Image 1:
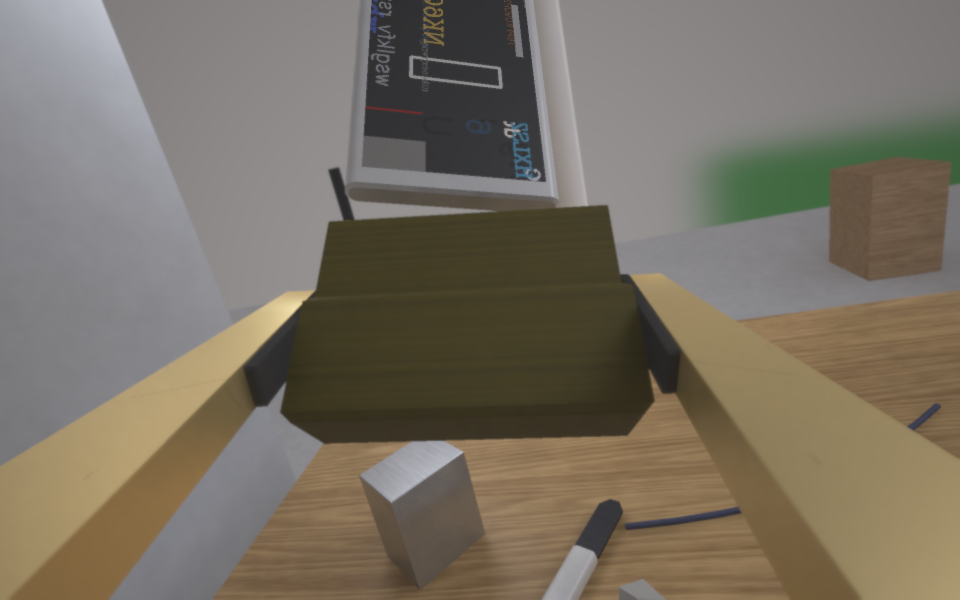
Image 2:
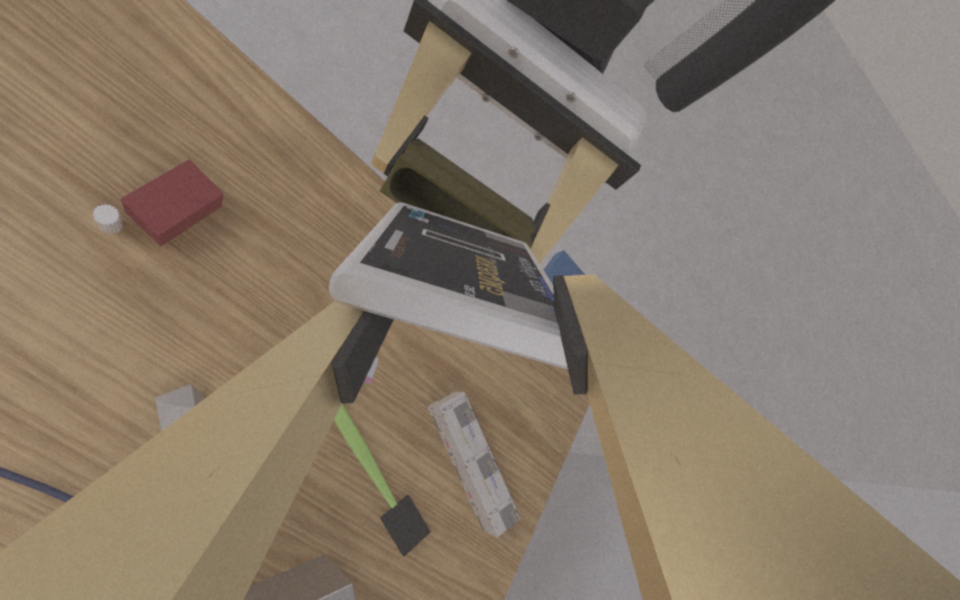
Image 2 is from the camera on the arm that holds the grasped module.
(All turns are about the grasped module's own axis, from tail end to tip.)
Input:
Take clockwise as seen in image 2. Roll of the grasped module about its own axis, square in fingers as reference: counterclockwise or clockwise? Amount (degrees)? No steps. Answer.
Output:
clockwise, 22.9°

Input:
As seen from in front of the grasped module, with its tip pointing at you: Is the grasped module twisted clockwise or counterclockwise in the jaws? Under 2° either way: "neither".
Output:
counterclockwise

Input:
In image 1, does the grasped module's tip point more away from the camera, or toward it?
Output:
toward

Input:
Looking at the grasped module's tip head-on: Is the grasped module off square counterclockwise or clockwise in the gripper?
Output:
counterclockwise
